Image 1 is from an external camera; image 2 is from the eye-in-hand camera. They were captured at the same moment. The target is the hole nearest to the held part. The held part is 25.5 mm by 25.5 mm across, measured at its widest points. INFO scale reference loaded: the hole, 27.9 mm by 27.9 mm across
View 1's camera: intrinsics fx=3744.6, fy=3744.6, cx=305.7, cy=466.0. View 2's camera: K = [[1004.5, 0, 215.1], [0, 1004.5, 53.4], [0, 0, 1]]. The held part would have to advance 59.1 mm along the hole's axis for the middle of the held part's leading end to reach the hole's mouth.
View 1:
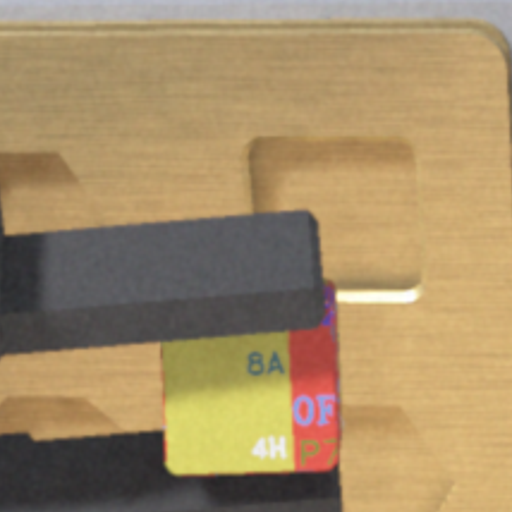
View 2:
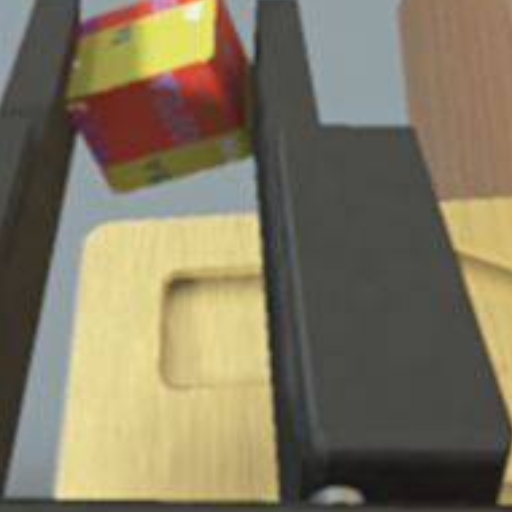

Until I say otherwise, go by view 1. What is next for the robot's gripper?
Swing the held part's back end 18° away from the viewer, pivoting on its leading end. Shift the held part 3.8 mm to the right and 2.2 mm away from the viewer. Then guide it straight in.
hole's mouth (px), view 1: [334, 219]
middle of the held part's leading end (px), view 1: [256, 362]
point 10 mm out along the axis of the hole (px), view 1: [325, 245]
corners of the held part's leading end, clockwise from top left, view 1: [168, 282], [336, 277], [343, 442], [176, 447]
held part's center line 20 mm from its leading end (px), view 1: [249, 388]
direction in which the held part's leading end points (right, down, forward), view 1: [0.04, -0.22, 0.98]
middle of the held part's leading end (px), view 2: [186, 130]
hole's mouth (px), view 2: [230, 322]
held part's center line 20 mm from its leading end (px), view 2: [141, 37]
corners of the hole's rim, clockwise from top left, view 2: [166, 273], [291, 265], [301, 377], [162, 385]
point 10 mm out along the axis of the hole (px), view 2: [226, 293]
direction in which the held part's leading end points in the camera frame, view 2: [0.35, 0.80, 0.49]
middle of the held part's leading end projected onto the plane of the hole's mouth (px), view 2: [213, 334]
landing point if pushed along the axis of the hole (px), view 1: [317, 200]

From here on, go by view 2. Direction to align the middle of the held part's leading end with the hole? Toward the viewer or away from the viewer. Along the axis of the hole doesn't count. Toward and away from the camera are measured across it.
away

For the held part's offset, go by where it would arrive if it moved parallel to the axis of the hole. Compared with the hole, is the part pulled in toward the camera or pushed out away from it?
Pulled in
